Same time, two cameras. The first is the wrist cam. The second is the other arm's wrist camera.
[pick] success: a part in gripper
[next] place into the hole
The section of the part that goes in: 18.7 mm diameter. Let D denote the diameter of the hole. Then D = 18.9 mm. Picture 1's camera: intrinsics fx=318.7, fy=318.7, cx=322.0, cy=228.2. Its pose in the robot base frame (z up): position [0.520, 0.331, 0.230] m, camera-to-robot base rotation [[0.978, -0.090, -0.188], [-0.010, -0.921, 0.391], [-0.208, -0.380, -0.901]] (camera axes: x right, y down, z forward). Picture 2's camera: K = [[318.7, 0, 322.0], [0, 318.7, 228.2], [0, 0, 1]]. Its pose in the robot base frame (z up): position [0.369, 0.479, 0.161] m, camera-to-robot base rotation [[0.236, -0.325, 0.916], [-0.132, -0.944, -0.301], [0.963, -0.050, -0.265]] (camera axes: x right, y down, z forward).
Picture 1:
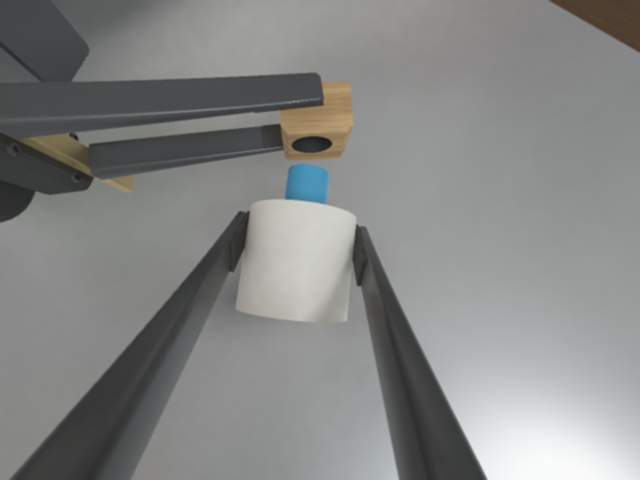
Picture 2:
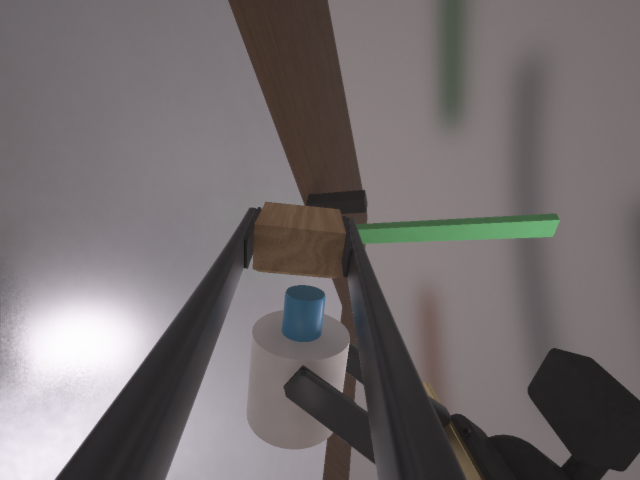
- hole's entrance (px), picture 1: (311, 145)
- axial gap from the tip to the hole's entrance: 13.4 mm
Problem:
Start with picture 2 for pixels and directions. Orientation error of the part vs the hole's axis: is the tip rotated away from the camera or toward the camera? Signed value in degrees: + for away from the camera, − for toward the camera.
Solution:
10
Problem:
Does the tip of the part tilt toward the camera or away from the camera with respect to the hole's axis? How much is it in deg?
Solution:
away, 10°
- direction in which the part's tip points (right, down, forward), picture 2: [0.11, -0.98, -0.19]
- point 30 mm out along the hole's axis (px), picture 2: (297, 319)
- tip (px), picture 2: (305, 292)
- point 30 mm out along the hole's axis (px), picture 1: (315, 209)
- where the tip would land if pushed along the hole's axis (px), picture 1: (307, 143)
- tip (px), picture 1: (309, 171)
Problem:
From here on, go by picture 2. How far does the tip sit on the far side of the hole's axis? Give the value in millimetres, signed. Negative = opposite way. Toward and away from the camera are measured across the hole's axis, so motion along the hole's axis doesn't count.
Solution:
-2.0
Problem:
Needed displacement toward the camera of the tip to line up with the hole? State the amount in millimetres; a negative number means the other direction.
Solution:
-2.0
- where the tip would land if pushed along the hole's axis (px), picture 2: (308, 266)
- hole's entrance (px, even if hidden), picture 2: (303, 263)
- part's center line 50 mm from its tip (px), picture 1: (295, 285)
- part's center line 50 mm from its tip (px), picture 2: (295, 389)
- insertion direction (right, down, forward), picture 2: [0.12, -0.93, -0.36]
